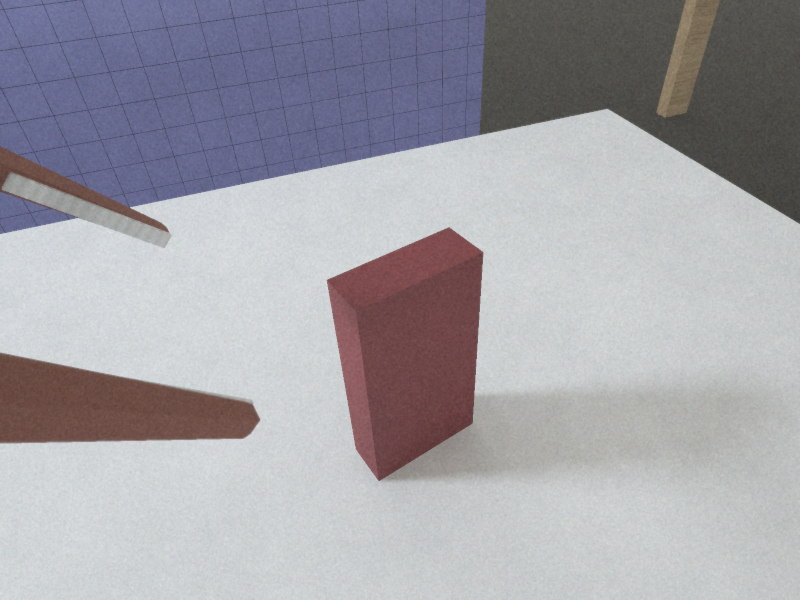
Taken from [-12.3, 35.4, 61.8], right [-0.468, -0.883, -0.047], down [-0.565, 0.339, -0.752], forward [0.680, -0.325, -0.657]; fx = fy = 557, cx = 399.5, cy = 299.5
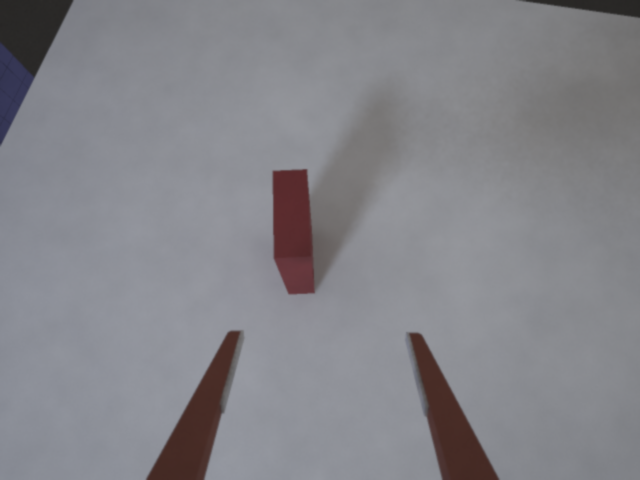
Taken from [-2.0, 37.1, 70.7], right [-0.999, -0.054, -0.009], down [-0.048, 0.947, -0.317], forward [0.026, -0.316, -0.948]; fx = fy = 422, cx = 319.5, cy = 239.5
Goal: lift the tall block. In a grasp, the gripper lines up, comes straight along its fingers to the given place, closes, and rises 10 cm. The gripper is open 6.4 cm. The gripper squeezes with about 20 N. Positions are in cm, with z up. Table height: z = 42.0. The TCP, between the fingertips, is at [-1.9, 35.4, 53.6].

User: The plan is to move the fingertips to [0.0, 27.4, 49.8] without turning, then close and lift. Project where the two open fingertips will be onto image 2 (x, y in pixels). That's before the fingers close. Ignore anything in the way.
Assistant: [237, 190] and [355, 191]

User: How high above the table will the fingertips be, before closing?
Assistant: 7.8 cm

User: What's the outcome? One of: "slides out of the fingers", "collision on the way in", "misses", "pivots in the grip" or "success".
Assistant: success

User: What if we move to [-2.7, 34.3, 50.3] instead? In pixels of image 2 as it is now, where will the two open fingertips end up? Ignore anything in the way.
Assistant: [275, 320] and [409, 322]

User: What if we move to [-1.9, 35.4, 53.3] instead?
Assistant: [245, 334] and [403, 336]

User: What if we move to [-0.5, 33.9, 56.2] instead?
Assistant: [196, 281] and [378, 282]

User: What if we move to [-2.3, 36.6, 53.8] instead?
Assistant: [249, 367] and [417, 369]
